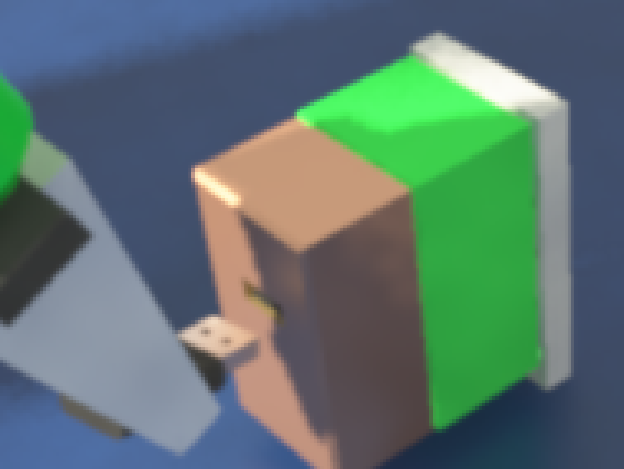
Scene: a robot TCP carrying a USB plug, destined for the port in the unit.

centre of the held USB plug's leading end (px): (236, 336)
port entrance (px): (262, 302)
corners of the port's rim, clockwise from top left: (241, 276), (280, 306), (284, 327), (245, 297)
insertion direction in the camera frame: [0.76, -0.47, 0.44]
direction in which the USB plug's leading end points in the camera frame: [0.60, -0.38, 0.70]
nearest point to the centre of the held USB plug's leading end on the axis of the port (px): (230, 320)
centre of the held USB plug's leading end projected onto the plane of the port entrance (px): (269, 317)

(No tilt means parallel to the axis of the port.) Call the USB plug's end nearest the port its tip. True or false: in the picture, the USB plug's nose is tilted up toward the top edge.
False

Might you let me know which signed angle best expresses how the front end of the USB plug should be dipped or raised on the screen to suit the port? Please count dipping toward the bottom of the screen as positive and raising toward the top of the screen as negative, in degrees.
-2°

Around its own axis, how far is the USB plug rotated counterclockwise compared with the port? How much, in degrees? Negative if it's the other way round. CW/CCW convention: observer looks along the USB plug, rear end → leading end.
2

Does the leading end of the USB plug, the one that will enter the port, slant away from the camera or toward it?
away
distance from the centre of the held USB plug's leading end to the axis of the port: 3 mm
